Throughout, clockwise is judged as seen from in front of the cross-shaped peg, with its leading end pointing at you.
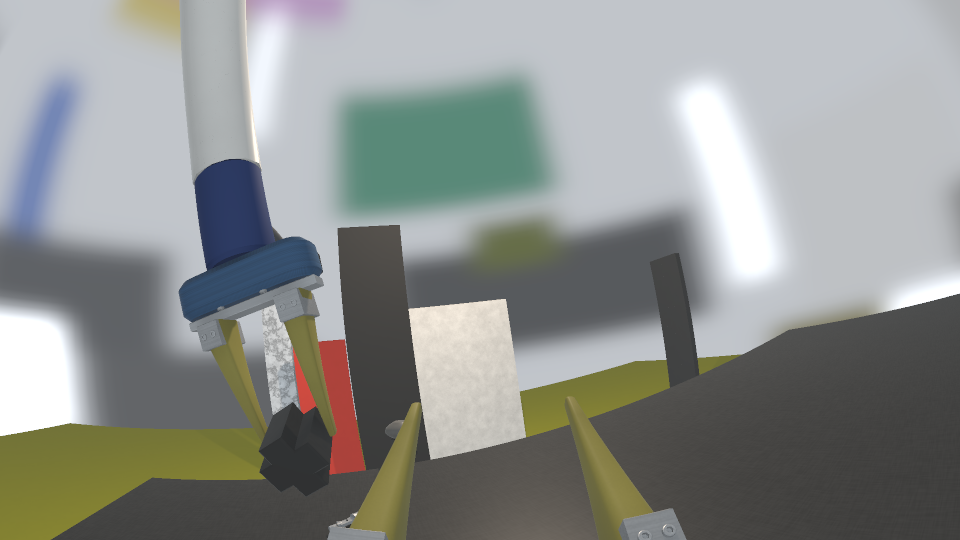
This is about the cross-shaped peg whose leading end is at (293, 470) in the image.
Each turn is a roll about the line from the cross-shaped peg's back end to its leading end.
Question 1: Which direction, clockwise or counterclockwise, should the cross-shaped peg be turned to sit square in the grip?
Clockwise
